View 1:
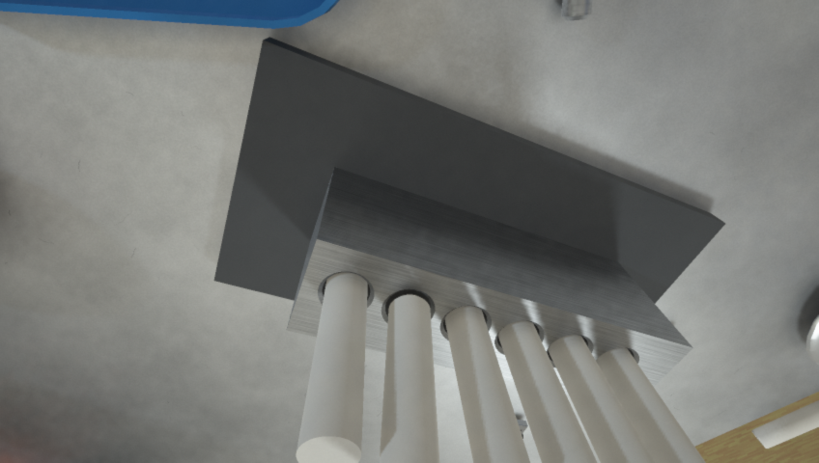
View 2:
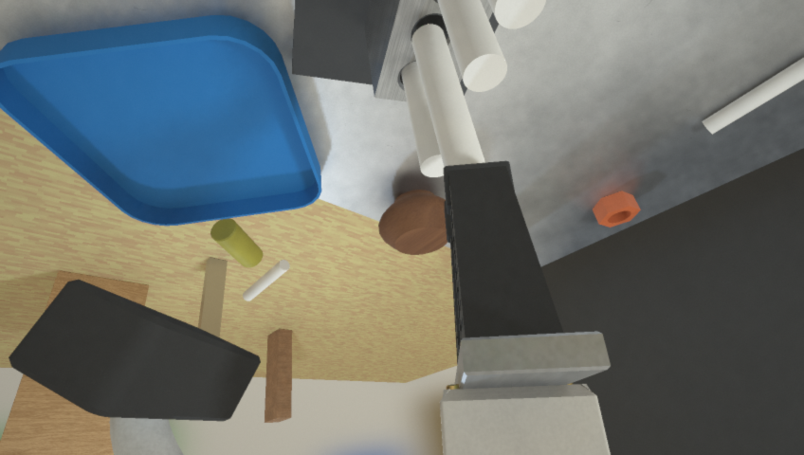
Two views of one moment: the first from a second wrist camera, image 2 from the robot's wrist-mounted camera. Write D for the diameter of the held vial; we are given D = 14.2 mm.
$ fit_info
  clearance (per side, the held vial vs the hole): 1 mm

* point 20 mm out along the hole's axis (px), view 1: (412, 354)
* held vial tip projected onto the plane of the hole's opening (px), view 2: (426, 34)
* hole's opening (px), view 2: (432, 34)
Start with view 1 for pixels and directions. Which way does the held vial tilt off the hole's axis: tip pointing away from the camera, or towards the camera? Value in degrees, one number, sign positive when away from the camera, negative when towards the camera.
-1.0
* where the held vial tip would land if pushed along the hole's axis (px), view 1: (409, 304)
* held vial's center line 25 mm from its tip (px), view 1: (409, 368)
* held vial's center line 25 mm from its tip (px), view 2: (439, 78)
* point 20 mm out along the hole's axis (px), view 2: (440, 63)
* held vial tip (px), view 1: (409, 308)
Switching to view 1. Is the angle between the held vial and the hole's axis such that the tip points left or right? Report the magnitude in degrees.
3.8 deg right
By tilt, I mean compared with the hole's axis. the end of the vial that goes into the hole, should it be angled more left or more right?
left
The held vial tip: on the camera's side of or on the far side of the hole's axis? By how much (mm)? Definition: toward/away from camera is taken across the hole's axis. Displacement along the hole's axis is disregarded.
2 mm to the camera's side
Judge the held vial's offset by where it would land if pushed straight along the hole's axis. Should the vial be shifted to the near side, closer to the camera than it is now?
No
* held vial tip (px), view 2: (427, 37)
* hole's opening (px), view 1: (408, 310)
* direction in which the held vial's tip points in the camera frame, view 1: [0.00, -0.53, 0.85]
